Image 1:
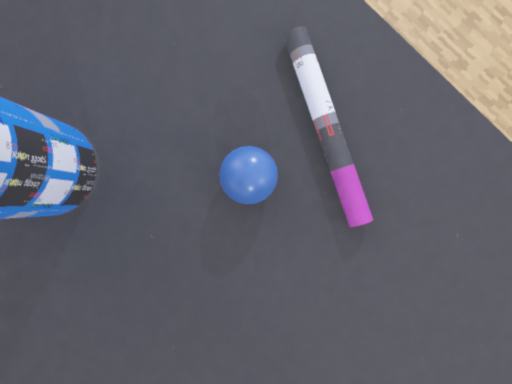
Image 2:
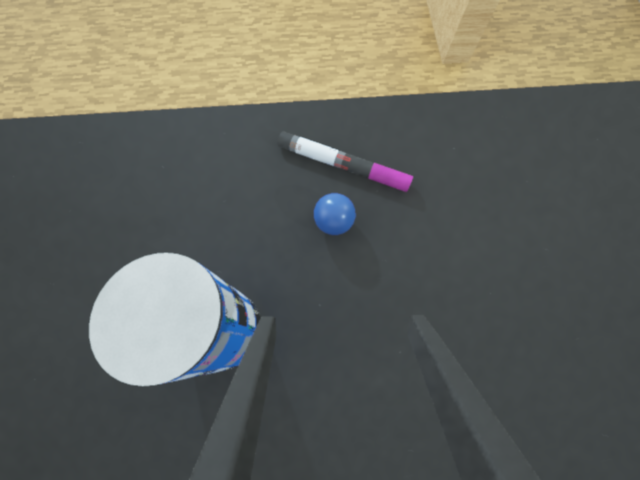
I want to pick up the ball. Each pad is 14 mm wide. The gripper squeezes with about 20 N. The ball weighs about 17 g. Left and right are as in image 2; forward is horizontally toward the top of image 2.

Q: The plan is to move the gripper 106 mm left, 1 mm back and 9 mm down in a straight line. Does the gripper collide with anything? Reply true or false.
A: true
